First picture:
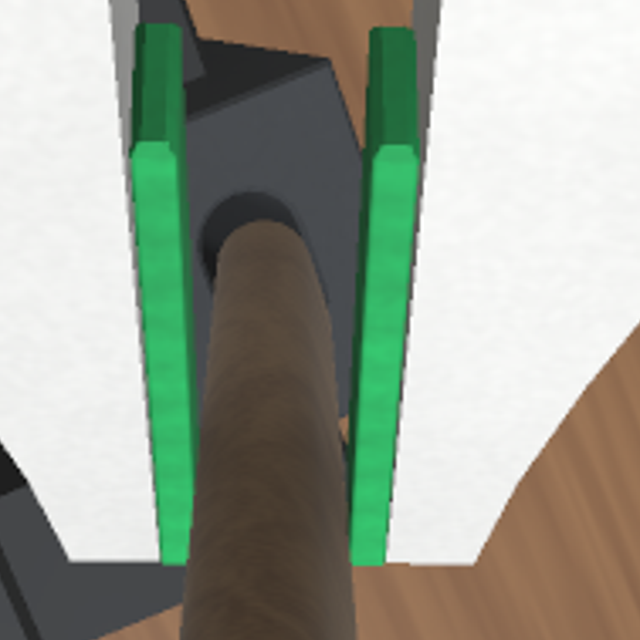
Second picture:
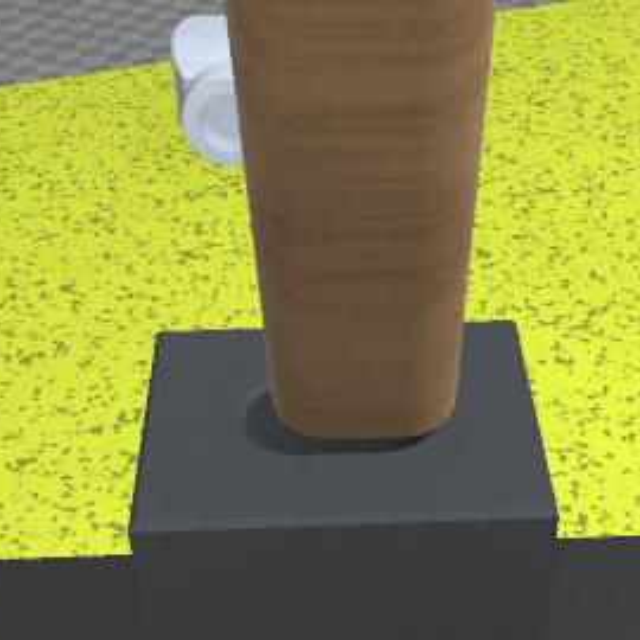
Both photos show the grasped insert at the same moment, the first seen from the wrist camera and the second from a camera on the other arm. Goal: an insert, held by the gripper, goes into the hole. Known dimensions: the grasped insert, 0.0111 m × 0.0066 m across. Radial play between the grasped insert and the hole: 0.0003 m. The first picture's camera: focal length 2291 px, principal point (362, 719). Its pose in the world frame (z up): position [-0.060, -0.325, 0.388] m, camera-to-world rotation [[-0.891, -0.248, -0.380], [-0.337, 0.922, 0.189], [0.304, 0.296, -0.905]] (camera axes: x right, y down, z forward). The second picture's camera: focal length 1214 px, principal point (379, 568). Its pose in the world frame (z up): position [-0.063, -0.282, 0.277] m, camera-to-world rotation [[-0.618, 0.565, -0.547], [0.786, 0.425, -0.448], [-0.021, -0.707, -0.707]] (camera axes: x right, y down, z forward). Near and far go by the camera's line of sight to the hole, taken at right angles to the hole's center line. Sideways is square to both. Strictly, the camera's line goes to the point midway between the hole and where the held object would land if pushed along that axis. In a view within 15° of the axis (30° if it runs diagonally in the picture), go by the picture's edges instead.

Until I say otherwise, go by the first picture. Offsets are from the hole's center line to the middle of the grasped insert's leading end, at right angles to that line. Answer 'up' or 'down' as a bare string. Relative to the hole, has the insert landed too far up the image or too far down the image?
down

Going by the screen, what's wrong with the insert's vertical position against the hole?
It's low

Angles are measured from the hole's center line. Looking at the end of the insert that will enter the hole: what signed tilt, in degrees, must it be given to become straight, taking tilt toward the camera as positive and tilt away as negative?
12°

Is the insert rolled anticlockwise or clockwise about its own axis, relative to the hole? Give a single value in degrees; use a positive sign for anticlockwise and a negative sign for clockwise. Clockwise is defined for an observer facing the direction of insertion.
-2

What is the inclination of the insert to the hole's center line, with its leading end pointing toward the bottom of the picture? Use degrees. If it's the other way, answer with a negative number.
-12

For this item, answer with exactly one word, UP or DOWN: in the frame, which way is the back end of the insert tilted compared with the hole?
DOWN

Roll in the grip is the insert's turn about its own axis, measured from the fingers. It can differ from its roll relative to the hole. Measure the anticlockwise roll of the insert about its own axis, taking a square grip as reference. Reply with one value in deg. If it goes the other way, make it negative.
18

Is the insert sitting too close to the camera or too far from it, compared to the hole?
Too far
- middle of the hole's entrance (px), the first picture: (263, 274)
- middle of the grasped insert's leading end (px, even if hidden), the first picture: (274, 295)
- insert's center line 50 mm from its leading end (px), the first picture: (273, 539)
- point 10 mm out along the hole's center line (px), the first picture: (304, 294)
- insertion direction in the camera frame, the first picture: [-0.31, -0.31, 0.90]
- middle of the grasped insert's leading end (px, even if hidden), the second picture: (363, 398)
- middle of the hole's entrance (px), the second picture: (340, 411)
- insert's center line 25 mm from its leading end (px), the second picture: (361, 49)
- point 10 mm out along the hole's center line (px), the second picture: (334, 267)
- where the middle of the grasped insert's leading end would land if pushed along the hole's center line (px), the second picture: (364, 410)
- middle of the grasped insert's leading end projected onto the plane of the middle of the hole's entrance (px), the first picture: (271, 294)

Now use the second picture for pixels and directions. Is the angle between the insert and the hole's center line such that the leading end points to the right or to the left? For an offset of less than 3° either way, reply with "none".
none
